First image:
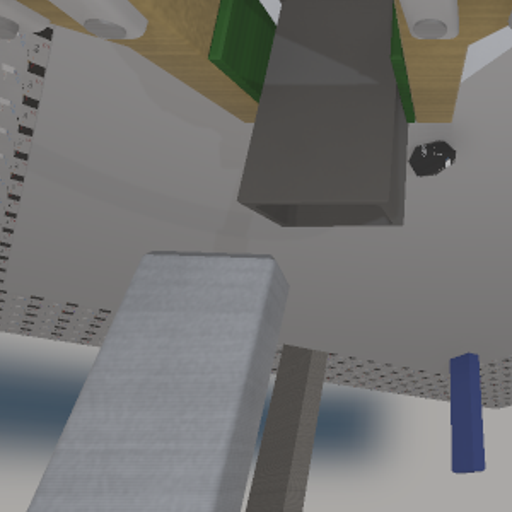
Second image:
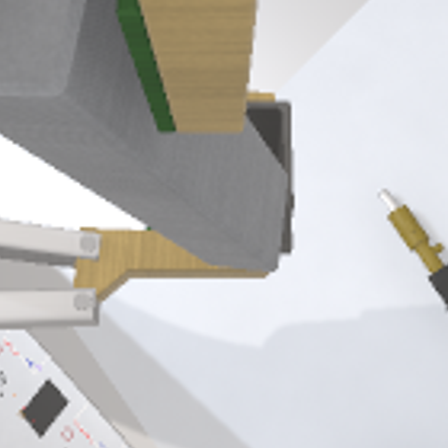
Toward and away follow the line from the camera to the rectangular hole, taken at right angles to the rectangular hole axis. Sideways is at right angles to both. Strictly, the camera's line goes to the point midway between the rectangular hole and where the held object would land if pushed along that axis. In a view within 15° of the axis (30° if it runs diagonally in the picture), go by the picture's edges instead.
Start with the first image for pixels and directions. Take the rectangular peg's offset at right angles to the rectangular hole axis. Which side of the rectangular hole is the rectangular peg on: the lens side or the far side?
the far side
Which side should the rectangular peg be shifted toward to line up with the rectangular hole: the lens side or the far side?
the lens side
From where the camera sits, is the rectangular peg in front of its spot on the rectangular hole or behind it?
behind
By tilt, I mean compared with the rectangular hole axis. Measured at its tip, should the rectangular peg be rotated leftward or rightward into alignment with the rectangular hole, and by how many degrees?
Leftward, 4°
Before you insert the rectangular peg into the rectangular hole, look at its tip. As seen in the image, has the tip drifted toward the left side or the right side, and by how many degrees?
The right side, 4 degrees
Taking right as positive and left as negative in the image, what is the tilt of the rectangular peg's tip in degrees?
4°
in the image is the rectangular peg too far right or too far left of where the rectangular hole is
too far left
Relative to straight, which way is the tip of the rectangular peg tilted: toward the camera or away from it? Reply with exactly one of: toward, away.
away
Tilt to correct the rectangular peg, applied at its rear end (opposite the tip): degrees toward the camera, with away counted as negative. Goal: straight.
-12°
